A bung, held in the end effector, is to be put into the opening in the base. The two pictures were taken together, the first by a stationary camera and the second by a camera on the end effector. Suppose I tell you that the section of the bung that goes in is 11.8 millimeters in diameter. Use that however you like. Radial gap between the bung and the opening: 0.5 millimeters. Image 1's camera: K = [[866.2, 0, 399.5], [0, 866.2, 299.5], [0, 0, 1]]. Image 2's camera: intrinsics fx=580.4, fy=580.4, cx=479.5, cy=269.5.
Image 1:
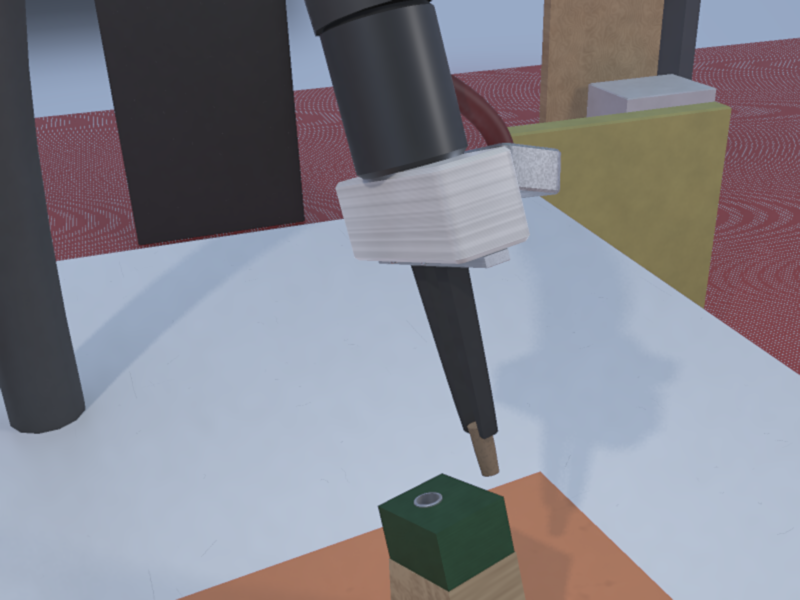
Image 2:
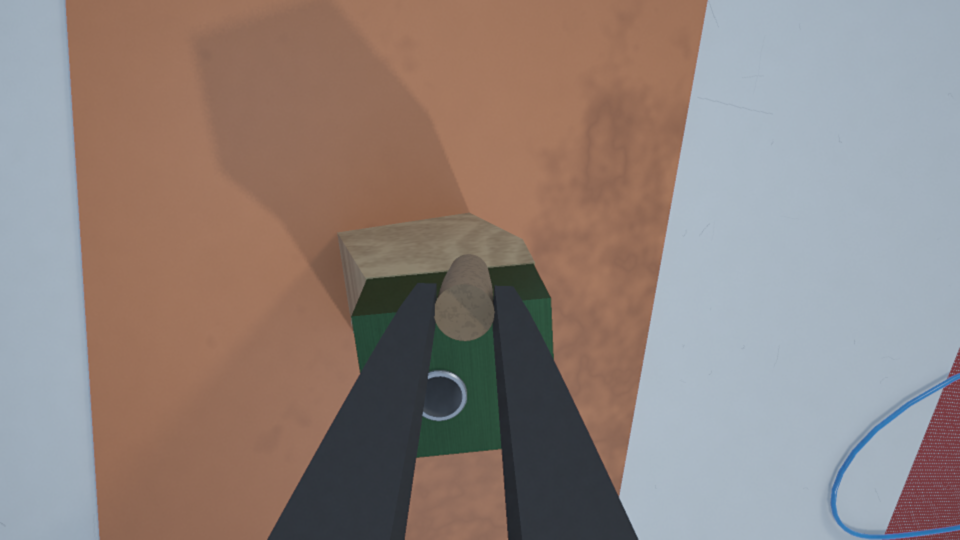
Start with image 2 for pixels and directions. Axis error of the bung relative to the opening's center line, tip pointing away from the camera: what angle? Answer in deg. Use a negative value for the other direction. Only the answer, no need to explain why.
0
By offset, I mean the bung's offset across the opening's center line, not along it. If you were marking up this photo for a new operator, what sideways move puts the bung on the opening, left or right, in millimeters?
Left, 9 mm
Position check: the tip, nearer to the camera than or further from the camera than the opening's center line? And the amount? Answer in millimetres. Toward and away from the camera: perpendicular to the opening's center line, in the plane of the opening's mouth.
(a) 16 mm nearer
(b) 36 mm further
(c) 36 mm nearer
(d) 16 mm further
c
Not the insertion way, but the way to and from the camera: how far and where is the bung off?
36 mm too close to the camera
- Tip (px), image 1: [490, 473]
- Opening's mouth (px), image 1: [427, 498]
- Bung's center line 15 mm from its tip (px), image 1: [484, 447]
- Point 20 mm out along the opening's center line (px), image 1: [420, 464]
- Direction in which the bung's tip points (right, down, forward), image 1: [0.24, 0.96, 0.15]
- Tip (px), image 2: [468, 272]
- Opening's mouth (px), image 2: [439, 397]
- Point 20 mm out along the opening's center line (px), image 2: [438, 438]
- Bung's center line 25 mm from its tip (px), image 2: [464, 307]
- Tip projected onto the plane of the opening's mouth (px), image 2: [468, 270]
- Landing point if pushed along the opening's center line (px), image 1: [491, 477]
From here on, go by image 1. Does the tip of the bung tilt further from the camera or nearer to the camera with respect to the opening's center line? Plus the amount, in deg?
Nearer, 4°
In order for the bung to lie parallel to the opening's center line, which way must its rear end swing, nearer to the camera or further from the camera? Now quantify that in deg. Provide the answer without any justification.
Nearer, 4°
